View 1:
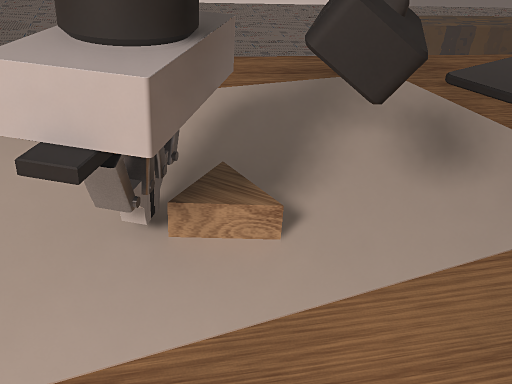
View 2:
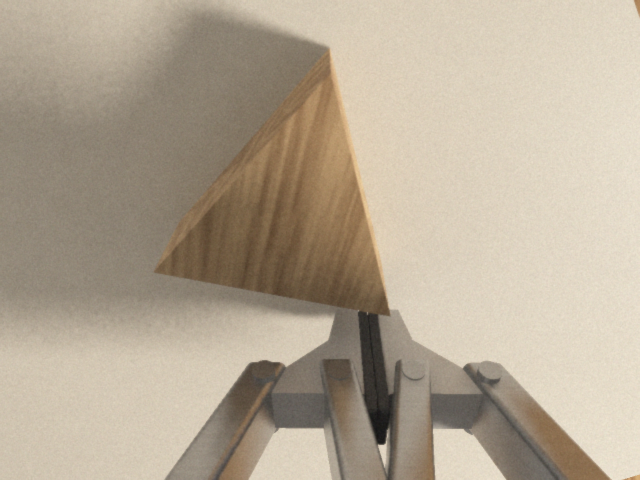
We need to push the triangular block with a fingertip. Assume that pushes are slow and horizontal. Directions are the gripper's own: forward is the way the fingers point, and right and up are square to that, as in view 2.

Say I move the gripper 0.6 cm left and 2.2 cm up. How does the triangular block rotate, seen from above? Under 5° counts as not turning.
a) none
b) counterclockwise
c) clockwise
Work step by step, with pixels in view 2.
The push goes from (366, 327) to (344, 256).
In view 2, it goes mostly up.
The center of mass is at (293, 211). Projected to the push's height, it's at (294, 206).
The push's line passes right of the center of mass.
Pushing up, right of the center of mass, turns it counterclockwise.
Answer: b
